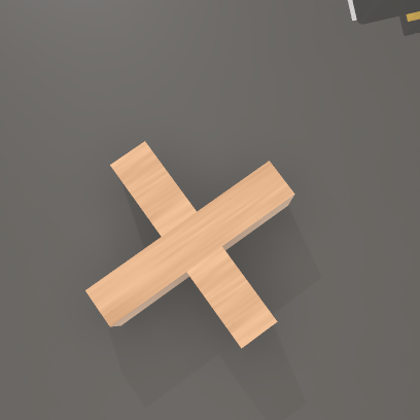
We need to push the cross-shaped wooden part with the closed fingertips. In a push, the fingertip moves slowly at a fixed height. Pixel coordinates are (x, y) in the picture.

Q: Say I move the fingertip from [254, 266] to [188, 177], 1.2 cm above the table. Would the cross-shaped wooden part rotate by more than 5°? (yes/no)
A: yes
